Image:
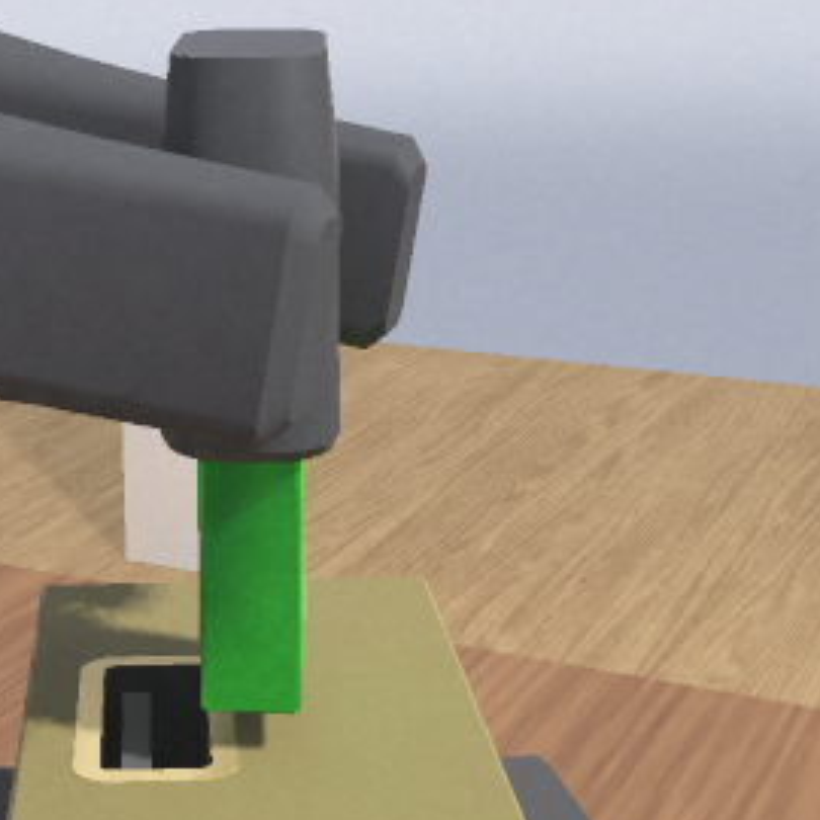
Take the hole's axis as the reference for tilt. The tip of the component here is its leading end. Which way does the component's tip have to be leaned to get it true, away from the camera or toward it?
Toward
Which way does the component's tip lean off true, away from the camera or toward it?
Away
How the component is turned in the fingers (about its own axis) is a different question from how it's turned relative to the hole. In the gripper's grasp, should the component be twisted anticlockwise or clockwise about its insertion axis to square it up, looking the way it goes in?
Clockwise
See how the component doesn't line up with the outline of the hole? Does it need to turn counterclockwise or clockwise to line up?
counterclockwise
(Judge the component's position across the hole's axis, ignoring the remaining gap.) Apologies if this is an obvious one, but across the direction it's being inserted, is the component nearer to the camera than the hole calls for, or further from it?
further
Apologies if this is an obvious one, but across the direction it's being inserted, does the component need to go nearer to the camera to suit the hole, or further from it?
nearer
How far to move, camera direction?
1.1 mm toward the camera.
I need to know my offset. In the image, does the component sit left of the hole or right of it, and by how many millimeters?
Right of it, 4.8 mm
